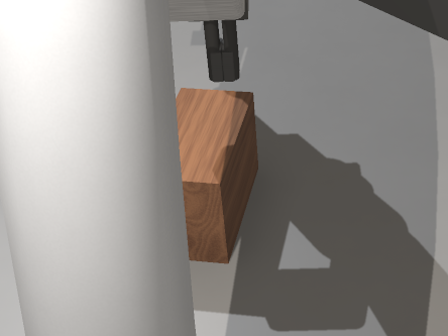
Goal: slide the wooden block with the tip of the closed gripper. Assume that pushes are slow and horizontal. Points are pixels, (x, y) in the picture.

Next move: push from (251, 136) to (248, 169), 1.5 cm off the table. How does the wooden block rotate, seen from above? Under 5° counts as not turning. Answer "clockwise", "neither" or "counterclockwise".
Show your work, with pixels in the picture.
In the picture, it goes mostly down.
The center of mass is at (203, 172). Projected to the push's height, it's at (206, 193).
The push's line passes right of the center of mass.
Pushing down, right of the center of mass, turns it clockwise.
Answer: clockwise
